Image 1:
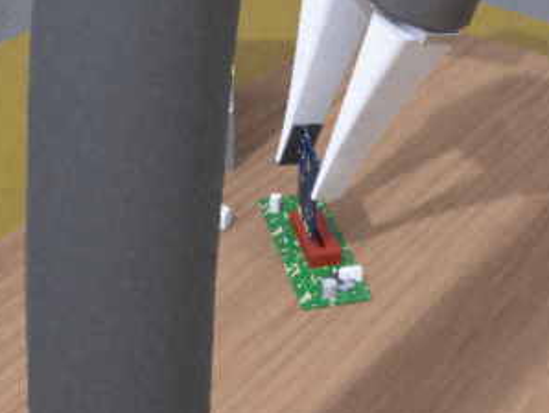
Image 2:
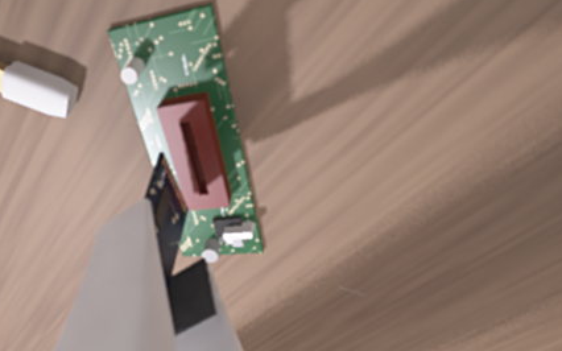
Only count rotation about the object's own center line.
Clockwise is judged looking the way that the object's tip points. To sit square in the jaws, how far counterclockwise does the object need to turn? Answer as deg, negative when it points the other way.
17

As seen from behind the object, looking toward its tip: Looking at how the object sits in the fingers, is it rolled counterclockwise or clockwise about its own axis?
Clockwise

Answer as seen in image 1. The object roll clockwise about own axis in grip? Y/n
Yes

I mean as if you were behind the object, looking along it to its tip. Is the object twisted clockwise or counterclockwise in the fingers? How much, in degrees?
Clockwise, 17 deg
